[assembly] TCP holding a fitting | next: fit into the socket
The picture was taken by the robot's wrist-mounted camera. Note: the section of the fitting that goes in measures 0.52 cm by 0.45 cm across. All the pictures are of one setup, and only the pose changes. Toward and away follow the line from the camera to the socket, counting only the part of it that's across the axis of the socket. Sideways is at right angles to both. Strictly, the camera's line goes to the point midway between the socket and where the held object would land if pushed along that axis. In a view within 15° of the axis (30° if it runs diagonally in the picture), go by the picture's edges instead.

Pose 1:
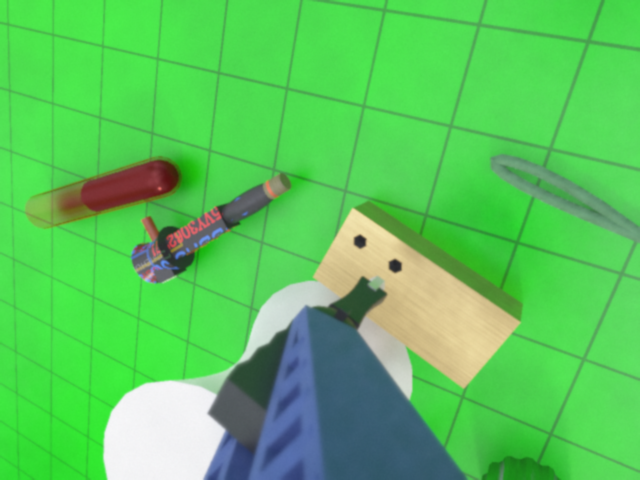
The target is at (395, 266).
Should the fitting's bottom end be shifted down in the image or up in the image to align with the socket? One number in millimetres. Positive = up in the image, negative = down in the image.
0.0

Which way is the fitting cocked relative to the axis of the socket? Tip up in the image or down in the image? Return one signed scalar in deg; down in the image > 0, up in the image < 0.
0

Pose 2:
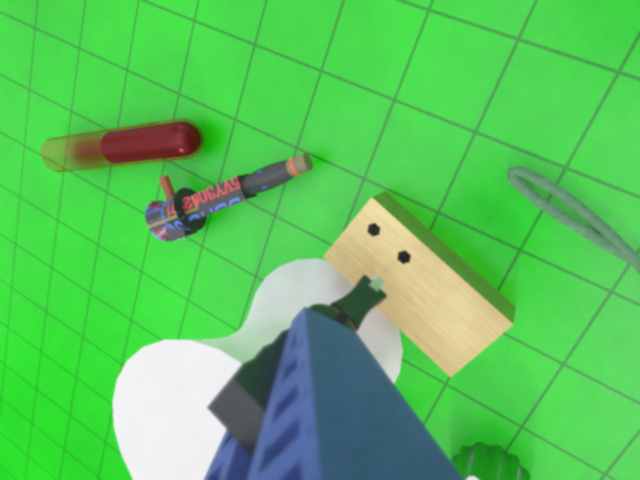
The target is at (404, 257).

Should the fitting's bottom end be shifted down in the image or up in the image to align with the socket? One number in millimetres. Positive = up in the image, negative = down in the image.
0.0

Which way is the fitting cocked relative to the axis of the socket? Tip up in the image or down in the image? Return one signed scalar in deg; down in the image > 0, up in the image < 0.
0

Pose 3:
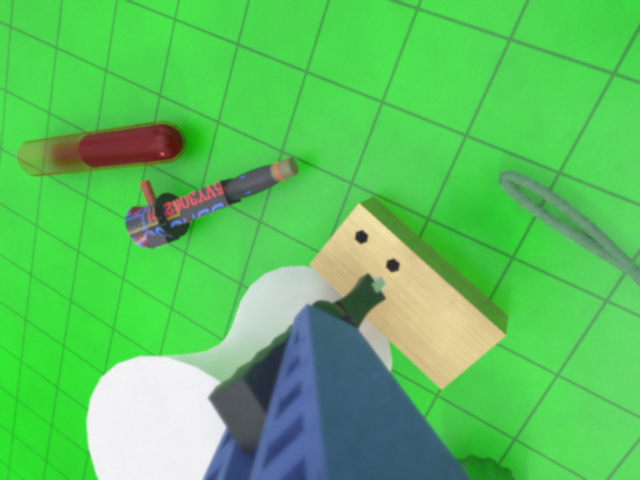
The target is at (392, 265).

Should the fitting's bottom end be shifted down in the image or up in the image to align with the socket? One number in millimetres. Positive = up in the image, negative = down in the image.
-1.0

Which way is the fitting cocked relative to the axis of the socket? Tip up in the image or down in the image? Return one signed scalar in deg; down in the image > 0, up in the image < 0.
0

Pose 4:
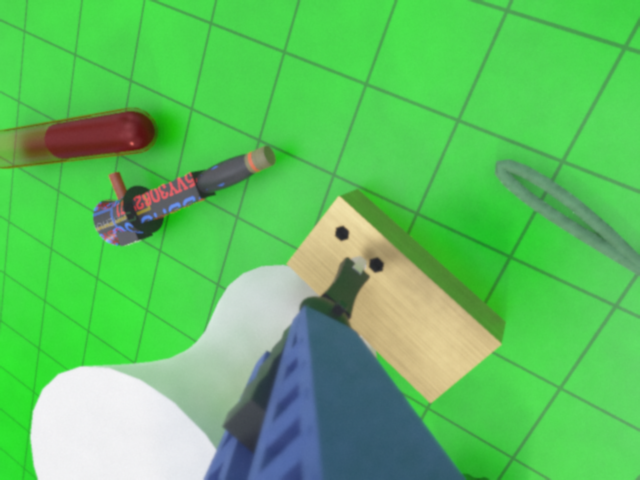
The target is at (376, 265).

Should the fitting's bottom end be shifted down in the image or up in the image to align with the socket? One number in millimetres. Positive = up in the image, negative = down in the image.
-1.4

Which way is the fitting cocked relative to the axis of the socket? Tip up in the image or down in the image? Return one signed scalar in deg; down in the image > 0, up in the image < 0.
-7

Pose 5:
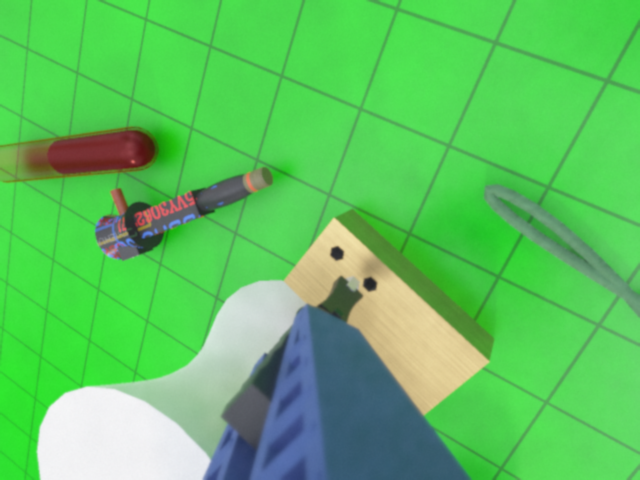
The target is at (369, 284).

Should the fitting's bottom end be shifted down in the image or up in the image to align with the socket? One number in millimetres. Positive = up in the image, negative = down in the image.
-2.2

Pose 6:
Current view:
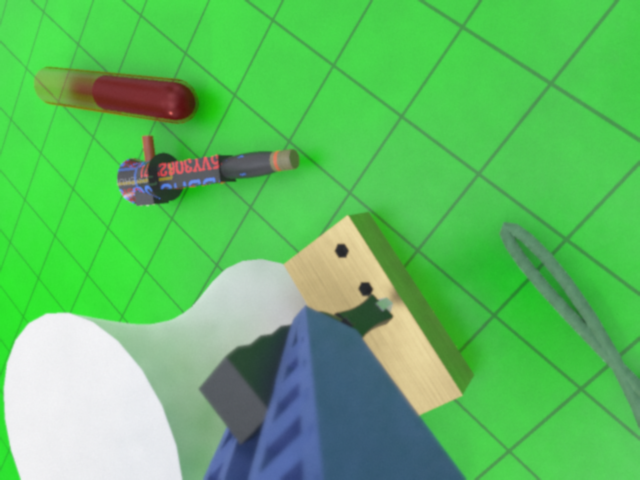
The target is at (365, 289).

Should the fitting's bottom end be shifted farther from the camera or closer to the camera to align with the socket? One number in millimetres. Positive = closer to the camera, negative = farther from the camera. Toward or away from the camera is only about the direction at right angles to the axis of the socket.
-5.7

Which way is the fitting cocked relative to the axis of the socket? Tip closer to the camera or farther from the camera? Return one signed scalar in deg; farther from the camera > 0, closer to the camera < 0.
+2

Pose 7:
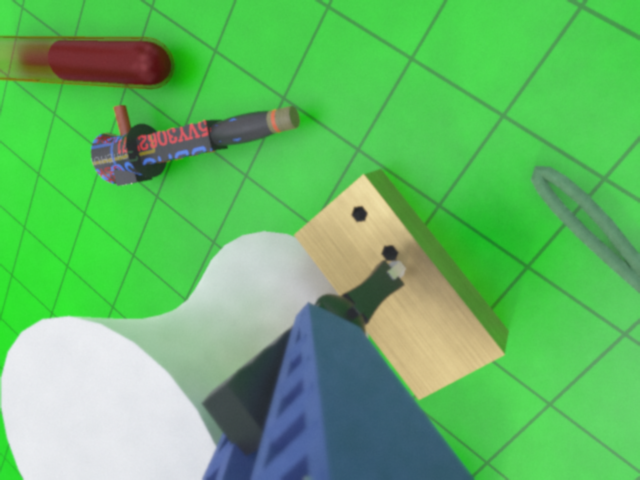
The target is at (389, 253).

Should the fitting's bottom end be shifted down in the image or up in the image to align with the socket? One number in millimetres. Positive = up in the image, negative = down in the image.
+4.2

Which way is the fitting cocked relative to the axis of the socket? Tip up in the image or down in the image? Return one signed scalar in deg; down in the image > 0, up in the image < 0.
-6

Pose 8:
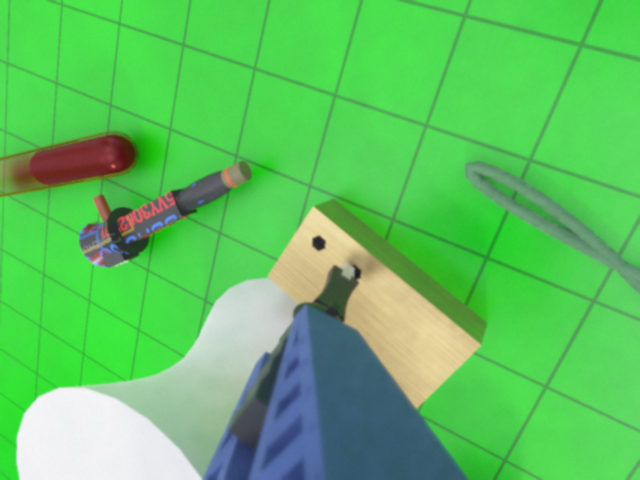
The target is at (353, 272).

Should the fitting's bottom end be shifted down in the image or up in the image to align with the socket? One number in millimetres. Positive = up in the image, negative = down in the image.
-1.1

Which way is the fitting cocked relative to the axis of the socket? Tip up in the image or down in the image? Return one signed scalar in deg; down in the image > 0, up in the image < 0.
-4
